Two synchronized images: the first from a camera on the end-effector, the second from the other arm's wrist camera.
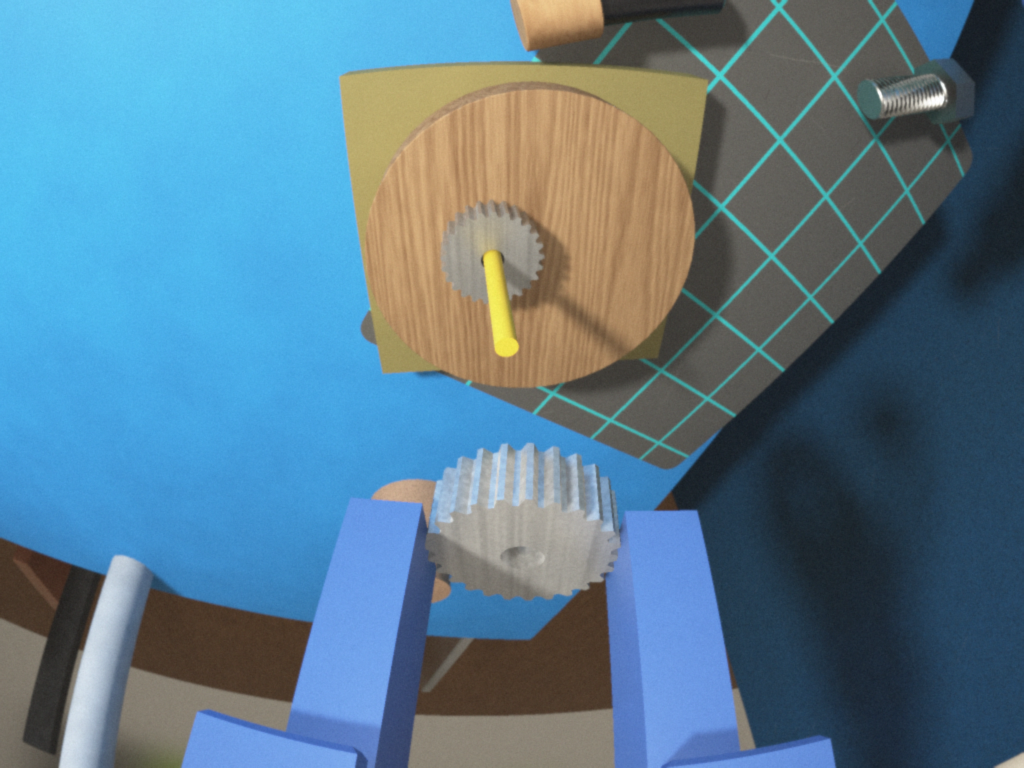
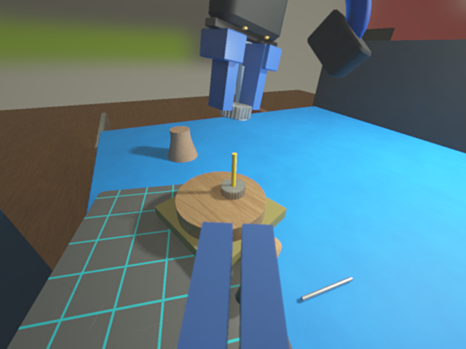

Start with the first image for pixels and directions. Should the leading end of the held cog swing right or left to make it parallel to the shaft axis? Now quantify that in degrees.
8 degrees left

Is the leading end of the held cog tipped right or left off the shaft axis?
Right

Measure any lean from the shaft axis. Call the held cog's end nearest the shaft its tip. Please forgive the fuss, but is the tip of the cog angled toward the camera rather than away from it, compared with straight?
No

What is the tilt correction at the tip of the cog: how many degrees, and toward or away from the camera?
3° toward the camera

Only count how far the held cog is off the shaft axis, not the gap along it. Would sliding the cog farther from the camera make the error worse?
Yes

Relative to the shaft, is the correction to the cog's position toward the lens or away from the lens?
Toward the lens

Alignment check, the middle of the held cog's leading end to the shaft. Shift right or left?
Right

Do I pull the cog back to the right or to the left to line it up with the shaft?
right

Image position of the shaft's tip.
x=506, y=347

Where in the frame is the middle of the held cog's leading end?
x=524, y=505

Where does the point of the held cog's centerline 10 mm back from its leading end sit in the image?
x=522, y=548

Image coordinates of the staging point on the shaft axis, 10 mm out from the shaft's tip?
x=510, y=371

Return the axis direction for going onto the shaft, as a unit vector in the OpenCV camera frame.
[-0.10, -0.65, 0.75]

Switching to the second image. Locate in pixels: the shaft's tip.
x=234, y=153

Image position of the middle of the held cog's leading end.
x=234, y=115

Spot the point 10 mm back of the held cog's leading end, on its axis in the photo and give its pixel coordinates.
x=236, y=106

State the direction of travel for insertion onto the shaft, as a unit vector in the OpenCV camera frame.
[-0.03, 0.84, 0.55]

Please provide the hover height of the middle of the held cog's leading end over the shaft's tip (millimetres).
47.6

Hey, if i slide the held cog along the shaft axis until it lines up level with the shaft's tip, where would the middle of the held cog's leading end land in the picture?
x=233, y=152

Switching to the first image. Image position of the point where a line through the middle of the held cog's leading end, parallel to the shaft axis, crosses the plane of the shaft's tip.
x=502, y=355

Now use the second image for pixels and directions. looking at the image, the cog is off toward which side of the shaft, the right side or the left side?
the left side
